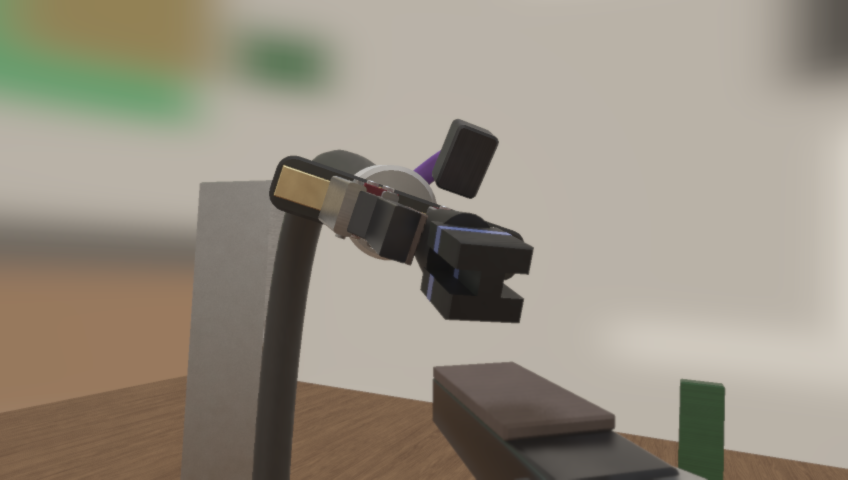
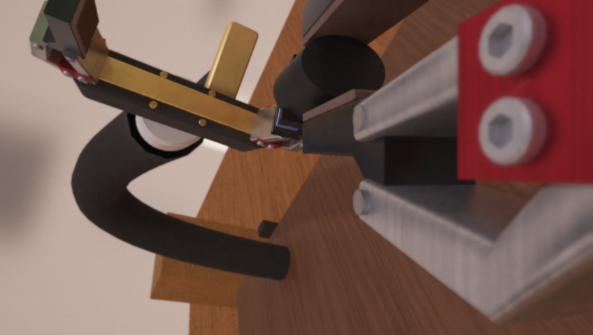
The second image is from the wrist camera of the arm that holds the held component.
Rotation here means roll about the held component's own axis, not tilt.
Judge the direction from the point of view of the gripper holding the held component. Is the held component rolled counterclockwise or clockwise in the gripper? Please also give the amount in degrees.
12° clockwise
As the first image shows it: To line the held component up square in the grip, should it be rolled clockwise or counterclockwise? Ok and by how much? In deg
12° clockwise
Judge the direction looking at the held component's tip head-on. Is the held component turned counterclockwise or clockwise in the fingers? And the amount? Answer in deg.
12° counterclockwise
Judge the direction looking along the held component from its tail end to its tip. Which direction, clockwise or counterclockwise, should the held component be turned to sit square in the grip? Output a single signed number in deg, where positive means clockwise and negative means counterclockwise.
-12
